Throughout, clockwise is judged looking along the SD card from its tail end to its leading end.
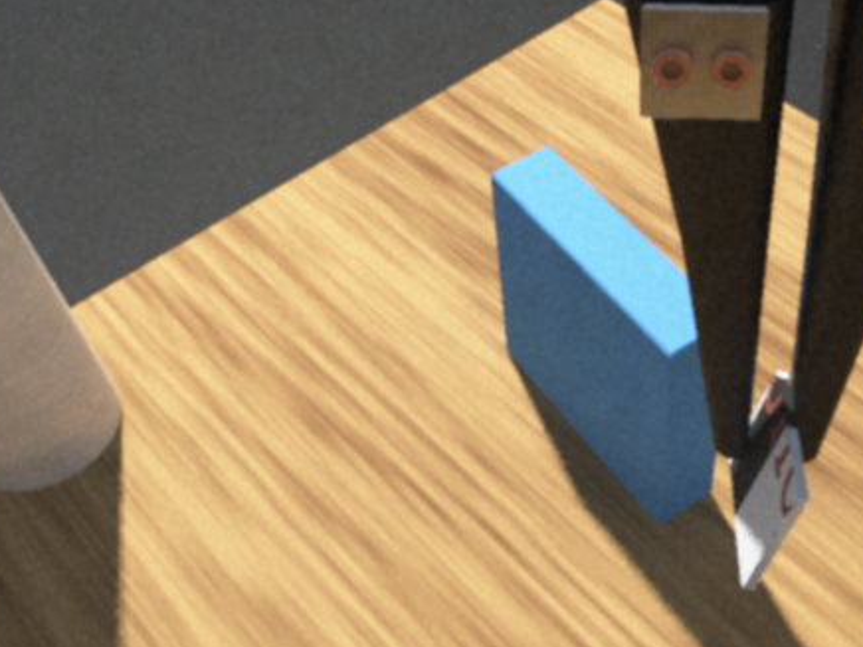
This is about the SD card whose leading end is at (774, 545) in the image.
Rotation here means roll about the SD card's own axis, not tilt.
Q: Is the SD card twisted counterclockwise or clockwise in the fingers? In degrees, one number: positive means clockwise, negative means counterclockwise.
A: -18
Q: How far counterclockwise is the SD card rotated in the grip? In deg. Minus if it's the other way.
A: 18
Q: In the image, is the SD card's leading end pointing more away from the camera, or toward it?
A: toward
